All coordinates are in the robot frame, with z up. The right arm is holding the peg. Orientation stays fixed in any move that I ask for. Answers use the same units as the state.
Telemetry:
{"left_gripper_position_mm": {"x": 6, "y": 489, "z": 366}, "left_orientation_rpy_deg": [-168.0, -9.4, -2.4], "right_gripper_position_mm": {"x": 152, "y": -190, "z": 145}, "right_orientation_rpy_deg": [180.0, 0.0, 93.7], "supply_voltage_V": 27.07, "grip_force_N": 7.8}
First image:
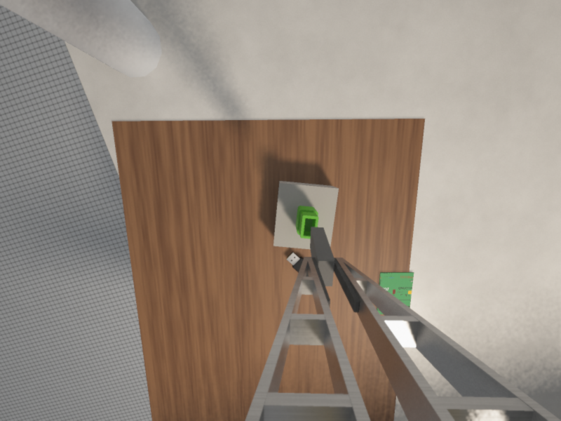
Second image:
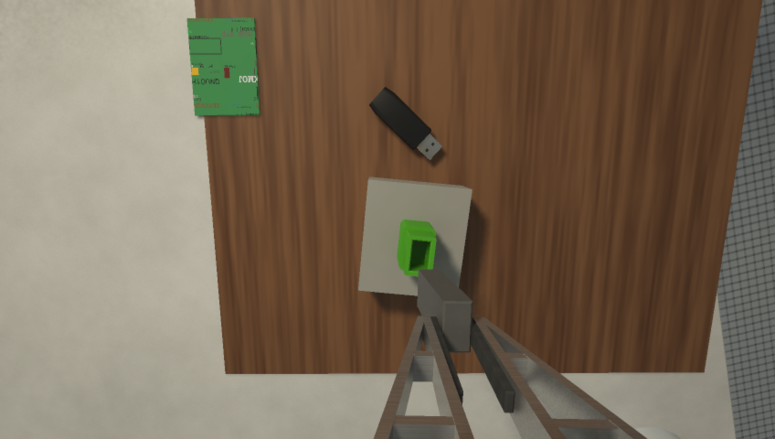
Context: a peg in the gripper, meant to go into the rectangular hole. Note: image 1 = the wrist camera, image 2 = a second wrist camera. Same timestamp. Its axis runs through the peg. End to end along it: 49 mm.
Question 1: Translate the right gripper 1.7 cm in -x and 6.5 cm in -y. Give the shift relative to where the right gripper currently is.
{"x": -17, "y": -65, "z": 0}
